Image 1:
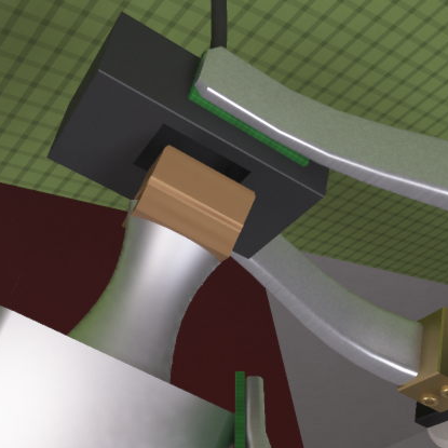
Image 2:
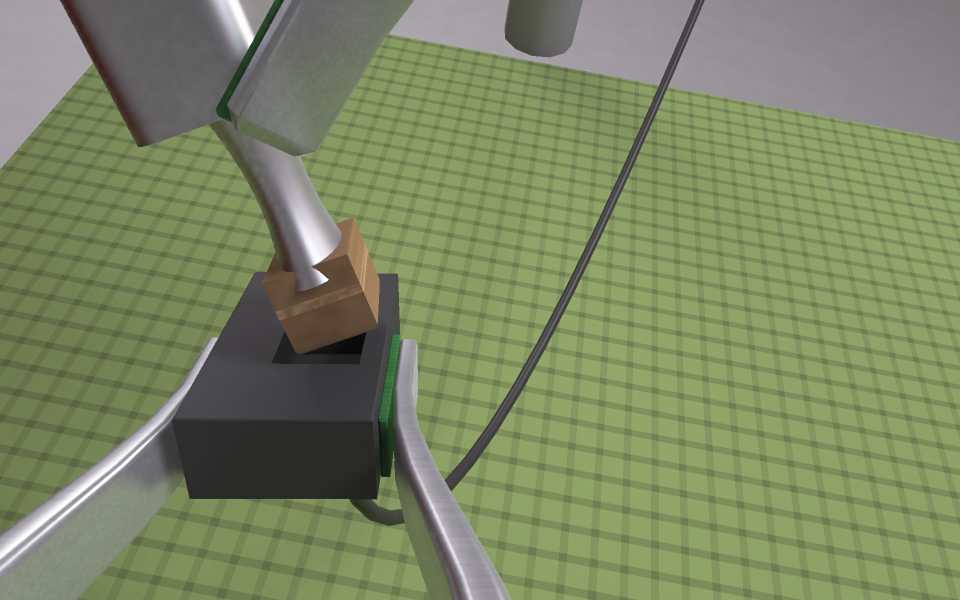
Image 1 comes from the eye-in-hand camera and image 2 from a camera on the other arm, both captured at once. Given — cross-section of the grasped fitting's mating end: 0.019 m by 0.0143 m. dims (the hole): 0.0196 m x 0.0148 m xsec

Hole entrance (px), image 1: (191, 167)
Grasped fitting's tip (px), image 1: (202, 179)
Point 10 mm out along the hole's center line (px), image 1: (180, 206)
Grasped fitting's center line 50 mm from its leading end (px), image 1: (92, 417)
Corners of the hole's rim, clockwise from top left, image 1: (163, 123), (251, 171), (215, 207), (132, 163)
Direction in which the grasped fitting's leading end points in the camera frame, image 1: [0.38, -0.90, 0.23]
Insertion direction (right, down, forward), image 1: [0.18, -0.85, 0.50]
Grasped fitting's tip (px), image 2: (342, 317)
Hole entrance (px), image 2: (324, 333)
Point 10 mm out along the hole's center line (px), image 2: (320, 284)
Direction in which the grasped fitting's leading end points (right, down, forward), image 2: [0.31, 0.86, 0.42]
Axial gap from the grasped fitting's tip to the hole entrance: 4.3 mm
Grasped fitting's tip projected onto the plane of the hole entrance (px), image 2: (344, 338)
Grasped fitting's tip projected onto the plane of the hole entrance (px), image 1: (207, 162)
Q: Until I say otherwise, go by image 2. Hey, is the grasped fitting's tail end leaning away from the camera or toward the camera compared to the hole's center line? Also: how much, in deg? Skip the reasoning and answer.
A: Away, 7°
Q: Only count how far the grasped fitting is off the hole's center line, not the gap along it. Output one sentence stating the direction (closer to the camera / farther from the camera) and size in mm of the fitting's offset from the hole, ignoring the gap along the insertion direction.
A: The fitting is 2.4 mm closer to the camera.
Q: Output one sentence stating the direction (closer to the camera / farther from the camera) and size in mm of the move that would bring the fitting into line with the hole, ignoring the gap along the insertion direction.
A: Move it 2.4 mm farther from the camera.
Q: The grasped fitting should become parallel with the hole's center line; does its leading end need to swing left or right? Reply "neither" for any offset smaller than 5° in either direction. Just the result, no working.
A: Left
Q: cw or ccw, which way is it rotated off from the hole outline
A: ccw
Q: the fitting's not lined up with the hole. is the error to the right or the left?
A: to the right
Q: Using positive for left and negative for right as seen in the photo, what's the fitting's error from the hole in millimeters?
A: -3.3 mm
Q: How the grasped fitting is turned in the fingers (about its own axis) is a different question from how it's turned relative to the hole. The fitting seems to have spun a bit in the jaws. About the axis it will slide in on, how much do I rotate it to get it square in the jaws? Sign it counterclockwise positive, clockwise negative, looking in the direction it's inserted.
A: 20°
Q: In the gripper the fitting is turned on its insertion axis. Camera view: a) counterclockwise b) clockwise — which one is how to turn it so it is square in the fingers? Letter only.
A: a
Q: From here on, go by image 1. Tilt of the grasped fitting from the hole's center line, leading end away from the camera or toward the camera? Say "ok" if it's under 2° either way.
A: Toward
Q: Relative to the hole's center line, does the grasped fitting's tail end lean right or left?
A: Left
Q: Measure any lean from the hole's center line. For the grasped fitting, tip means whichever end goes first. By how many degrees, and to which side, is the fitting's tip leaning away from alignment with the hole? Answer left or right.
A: 9 degrees, right
